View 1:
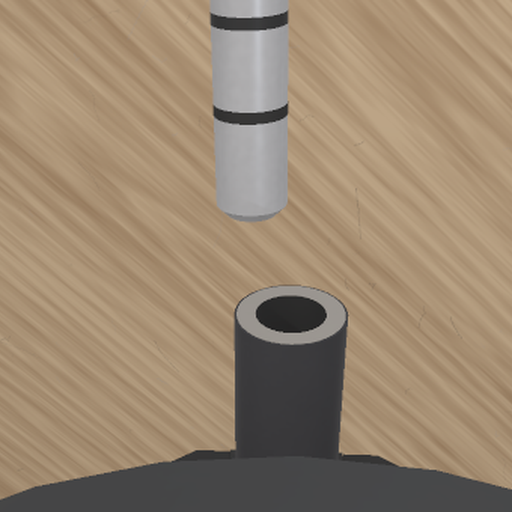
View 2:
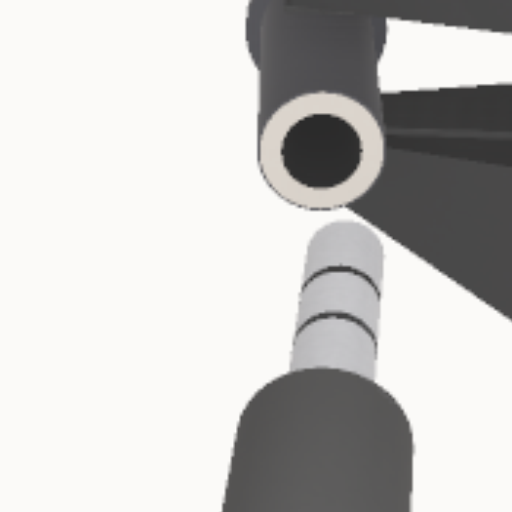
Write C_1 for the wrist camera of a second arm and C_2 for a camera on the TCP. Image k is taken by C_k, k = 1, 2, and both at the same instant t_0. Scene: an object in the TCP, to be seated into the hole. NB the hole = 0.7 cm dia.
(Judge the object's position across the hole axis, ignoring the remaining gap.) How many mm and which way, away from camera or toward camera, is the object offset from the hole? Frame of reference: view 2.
4 mm away from the camera.
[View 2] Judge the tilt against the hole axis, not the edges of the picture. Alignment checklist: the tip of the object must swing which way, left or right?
left
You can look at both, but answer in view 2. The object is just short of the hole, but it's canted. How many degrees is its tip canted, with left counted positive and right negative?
-5°
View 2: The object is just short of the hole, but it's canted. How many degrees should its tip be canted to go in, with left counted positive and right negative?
+5°
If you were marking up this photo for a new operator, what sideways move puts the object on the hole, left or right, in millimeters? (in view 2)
Left, 2 mm
